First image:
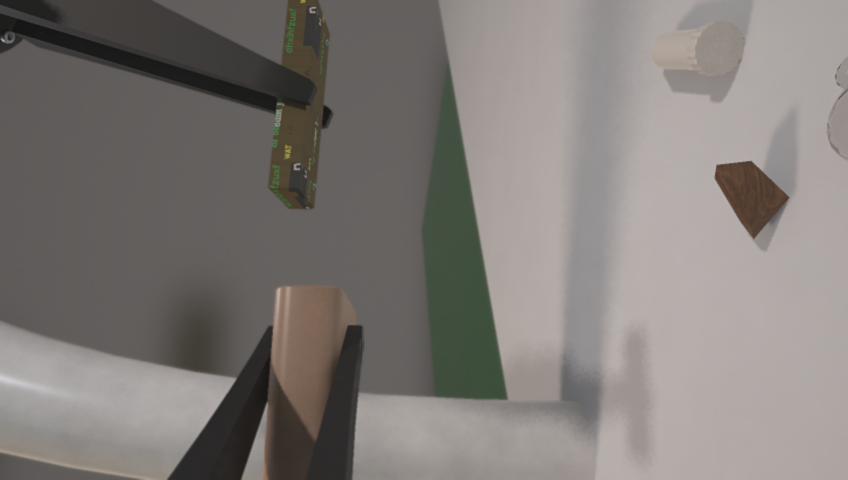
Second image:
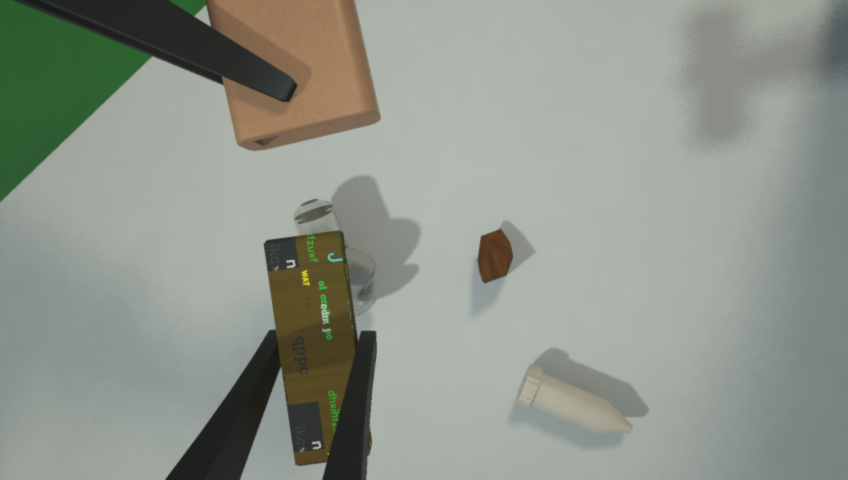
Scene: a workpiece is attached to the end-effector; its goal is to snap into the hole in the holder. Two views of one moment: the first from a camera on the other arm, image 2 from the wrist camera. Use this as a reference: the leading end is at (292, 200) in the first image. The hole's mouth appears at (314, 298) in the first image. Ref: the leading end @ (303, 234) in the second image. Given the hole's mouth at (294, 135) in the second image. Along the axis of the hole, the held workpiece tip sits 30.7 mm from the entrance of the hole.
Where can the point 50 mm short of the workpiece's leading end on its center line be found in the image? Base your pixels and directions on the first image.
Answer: (306, 55)
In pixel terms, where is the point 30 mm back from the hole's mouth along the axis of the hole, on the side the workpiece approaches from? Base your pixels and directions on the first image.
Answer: (319, 204)
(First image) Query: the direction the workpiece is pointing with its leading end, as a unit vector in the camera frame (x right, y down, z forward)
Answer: [-0.05, 0.98, -0.21]
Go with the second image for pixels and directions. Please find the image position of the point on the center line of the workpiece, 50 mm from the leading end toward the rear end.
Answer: (327, 404)
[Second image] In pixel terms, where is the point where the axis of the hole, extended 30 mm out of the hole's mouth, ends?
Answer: (315, 231)
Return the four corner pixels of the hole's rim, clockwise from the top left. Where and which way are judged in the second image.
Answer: (253, 141), (326, 123), (333, 130), (264, 146)
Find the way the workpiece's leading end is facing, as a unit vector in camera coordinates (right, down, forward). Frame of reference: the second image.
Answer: [-0.13, -0.99, -0.04]
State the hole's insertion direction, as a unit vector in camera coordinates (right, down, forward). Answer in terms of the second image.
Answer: [-0.22, -0.98, 0.01]
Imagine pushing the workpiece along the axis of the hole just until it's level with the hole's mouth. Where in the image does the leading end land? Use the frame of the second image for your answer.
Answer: (281, 131)
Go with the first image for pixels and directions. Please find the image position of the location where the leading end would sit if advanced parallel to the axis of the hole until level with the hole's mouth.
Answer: (285, 296)
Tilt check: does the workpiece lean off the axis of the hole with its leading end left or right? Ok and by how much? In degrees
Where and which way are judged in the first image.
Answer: Left, 2°
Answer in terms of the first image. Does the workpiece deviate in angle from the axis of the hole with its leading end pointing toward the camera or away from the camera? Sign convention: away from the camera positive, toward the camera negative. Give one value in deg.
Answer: 6
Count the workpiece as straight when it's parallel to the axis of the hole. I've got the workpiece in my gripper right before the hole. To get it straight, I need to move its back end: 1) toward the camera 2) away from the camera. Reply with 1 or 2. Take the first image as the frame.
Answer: 2
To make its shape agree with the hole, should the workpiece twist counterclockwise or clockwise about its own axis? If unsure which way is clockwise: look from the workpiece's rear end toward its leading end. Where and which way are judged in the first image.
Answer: Counterclockwise
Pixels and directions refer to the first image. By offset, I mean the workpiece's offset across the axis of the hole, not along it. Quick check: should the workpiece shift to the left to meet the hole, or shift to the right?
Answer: It should shift to the right.
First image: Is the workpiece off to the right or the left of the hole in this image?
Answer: The left
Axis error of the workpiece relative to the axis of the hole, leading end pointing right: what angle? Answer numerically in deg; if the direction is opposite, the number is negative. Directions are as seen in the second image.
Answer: 4
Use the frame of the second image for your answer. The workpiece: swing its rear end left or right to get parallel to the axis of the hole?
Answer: Right
